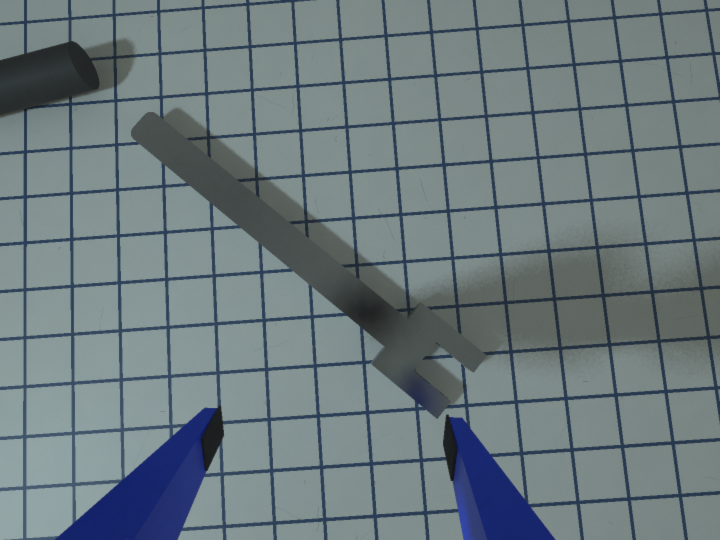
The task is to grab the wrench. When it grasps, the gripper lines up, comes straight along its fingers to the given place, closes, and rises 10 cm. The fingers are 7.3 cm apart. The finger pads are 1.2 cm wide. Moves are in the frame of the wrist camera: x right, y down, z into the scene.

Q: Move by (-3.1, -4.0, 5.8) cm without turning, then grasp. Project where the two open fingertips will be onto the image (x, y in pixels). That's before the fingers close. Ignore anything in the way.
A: (196, 290) and (352, 295)

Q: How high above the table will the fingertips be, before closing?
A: 0.4 cm

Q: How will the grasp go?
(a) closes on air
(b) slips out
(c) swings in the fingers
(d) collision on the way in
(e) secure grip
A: d

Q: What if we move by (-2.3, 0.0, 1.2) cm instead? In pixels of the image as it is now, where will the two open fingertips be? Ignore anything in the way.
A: (169, 408) and (372, 415)

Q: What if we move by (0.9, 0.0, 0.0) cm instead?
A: (250, 420) and (471, 429)

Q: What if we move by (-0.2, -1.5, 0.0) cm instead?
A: (218, 376) and (439, 384)
